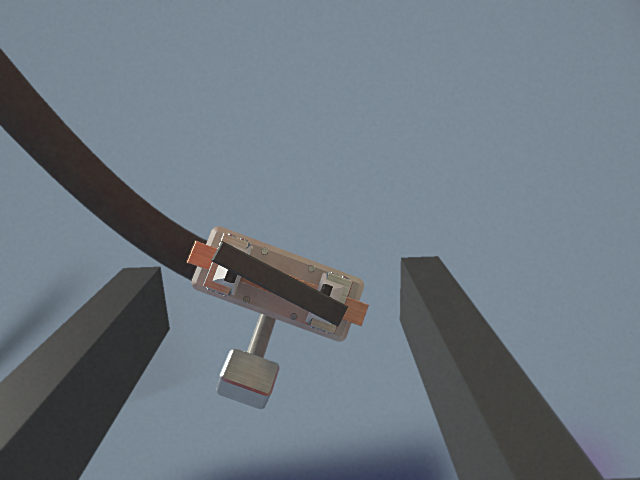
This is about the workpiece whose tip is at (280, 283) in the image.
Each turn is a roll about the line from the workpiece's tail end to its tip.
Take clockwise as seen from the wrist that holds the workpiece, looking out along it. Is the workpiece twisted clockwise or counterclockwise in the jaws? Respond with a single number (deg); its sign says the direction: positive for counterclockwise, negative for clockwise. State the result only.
7
